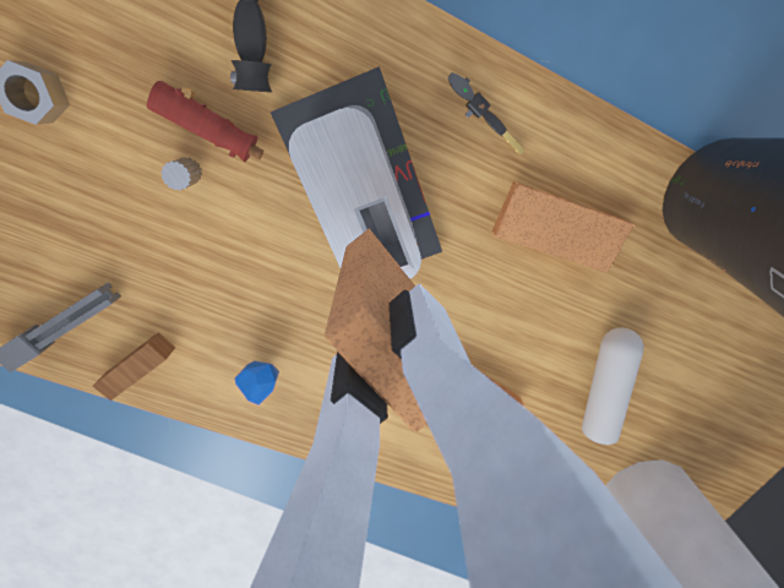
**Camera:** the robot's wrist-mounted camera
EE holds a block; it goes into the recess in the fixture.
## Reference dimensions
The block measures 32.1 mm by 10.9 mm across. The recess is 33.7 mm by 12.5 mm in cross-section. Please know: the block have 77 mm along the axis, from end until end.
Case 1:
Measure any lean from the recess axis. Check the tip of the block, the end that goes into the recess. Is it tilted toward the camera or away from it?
Away from it
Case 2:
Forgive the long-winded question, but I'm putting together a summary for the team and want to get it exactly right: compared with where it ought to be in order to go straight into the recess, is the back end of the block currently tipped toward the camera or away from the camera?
Toward
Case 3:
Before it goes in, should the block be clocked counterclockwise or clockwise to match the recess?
clockwise
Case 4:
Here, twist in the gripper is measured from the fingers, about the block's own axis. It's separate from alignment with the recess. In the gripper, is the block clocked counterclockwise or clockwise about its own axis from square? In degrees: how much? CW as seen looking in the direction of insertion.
6° clockwise
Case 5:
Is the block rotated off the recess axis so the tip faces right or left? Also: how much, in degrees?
1° left
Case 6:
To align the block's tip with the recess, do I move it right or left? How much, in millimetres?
0.6 mm right
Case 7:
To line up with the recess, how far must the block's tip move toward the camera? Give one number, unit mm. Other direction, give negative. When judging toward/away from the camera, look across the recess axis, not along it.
-2.3
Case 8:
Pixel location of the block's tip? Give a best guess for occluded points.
[384, 269]
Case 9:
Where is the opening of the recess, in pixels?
[384, 239]
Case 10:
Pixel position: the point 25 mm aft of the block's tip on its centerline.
[385, 292]
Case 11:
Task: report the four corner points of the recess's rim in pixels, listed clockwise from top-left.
[359, 211], [384, 201], [408, 266], [384, 274]
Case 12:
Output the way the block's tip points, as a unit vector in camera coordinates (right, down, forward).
[-0.04, -0.36, 0.93]
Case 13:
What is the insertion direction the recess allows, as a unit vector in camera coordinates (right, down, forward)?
[-0.03, -0.41, 0.91]
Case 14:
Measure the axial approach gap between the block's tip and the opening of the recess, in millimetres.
44.7
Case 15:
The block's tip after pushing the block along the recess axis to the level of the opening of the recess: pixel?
[383, 234]
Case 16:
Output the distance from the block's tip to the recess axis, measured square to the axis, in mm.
2.4
